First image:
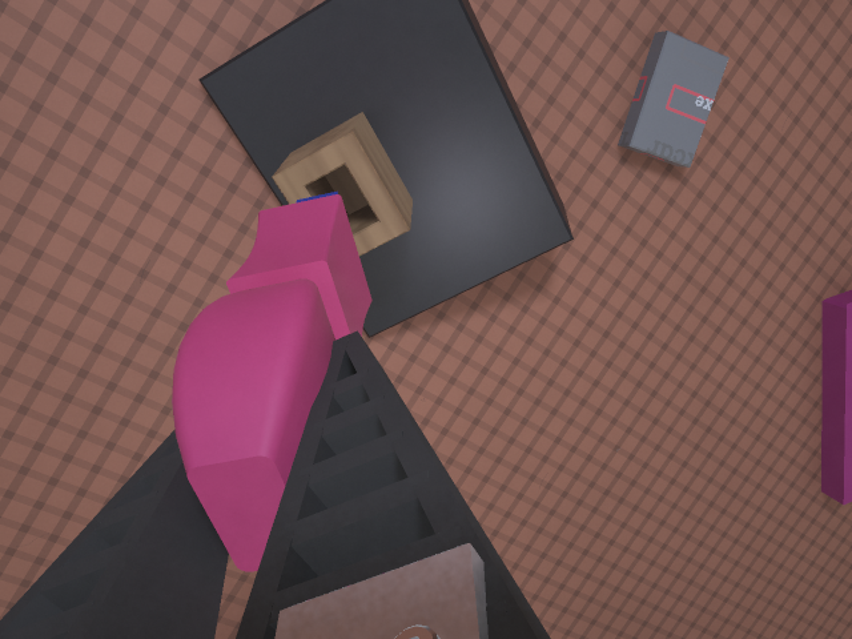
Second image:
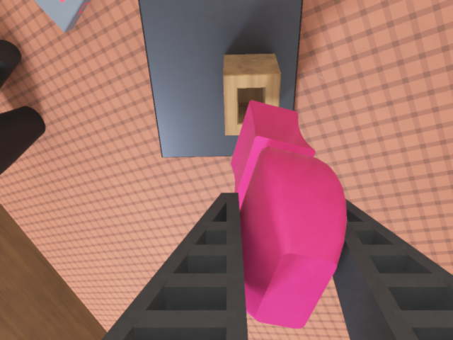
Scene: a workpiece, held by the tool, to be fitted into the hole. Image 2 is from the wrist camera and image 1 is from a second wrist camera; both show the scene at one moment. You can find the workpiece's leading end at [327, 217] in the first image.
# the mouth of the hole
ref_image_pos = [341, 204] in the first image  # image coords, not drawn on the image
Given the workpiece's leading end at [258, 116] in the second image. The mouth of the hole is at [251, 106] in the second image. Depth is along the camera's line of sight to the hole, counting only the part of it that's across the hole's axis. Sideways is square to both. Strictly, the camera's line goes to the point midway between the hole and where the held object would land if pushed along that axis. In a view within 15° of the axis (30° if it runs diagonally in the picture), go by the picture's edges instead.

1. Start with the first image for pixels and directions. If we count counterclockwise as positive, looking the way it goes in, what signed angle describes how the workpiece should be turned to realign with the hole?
16°

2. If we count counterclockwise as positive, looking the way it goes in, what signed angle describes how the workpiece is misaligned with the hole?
-16°

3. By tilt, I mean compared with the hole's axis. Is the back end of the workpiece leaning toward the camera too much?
No

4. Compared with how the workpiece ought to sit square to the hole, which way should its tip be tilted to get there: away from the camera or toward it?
Away from the camera

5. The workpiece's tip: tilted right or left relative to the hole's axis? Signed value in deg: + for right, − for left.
-4

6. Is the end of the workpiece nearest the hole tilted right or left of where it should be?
left

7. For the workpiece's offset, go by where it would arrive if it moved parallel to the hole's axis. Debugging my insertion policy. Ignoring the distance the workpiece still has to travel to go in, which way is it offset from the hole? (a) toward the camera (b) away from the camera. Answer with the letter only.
b

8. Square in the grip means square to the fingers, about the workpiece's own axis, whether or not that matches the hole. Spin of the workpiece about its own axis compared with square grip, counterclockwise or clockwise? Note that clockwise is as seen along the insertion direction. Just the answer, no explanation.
Clockwise
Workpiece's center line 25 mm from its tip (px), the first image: [316, 263]
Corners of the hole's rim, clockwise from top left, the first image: [304, 187], [344, 164], [378, 221], [339, 242]
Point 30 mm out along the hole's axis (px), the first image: [325, 246]
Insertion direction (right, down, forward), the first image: [0.01, -0.46, 0.89]
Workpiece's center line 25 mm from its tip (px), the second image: [263, 142]
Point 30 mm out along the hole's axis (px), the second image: [255, 140]
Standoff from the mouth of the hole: 8.8 mm
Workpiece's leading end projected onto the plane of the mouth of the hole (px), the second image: [257, 107]
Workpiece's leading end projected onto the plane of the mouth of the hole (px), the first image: [332, 206]

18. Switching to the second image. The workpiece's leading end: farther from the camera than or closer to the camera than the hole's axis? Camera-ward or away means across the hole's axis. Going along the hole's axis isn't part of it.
Farther
